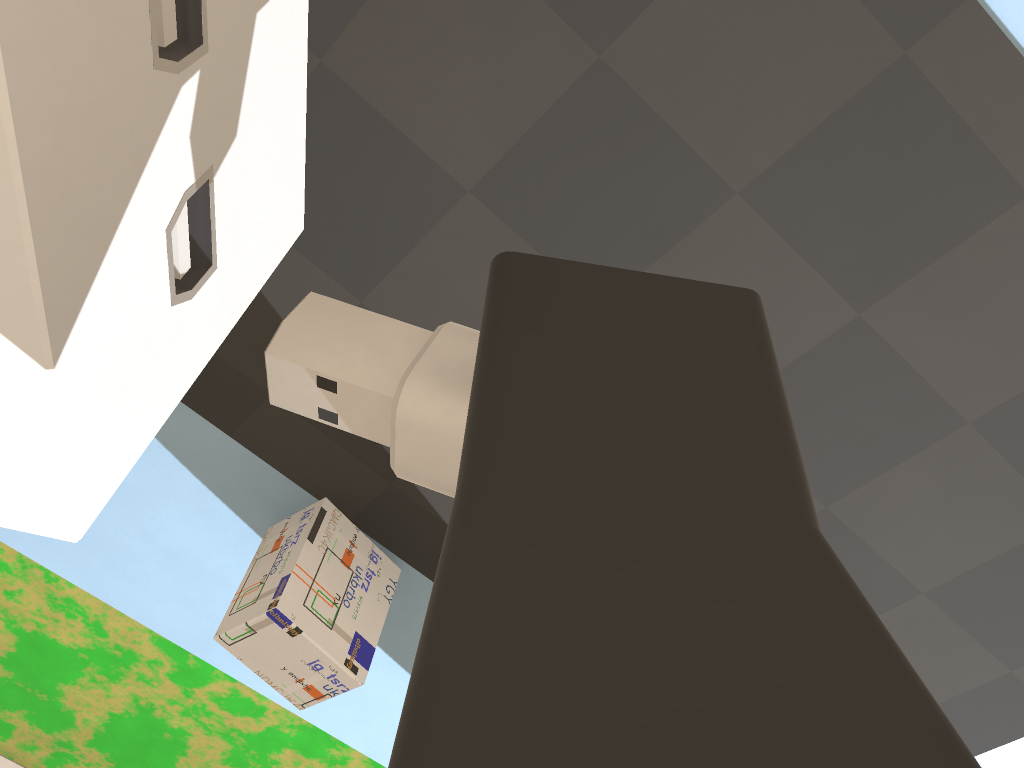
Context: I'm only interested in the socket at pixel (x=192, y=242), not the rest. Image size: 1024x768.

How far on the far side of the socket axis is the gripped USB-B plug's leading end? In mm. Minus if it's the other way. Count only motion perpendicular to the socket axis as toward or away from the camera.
-1
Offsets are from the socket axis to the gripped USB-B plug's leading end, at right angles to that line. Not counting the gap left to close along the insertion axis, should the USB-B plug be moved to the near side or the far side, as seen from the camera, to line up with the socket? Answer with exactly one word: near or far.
far
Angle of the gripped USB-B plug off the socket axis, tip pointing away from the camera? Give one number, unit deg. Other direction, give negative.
+10
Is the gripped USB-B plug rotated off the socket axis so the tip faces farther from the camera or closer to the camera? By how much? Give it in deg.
Farther, 10 degrees
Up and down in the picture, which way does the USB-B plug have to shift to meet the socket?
Up
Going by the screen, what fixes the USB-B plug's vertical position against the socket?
Bring it higher
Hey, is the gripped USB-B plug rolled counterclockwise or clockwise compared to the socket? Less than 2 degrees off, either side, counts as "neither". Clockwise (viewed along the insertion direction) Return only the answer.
Counterclockwise
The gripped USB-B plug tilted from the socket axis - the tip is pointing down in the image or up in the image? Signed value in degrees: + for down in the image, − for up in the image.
-7
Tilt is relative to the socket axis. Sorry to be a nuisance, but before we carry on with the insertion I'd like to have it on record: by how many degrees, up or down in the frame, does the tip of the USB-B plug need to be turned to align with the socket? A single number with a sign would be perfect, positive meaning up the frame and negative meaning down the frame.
-7°
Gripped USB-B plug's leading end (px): (288, 352)
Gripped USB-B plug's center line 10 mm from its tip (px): (396, 389)
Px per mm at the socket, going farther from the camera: 4.6
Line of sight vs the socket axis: 69 degrees
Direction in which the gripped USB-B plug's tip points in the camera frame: [-0.93, -0.31, 0.20]
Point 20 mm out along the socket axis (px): (423, 289)
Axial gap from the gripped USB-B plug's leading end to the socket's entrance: 10 mm
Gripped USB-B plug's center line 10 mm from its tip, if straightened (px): (404, 376)
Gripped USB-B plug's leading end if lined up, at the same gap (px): (307, 265)
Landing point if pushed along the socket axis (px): (173, 328)
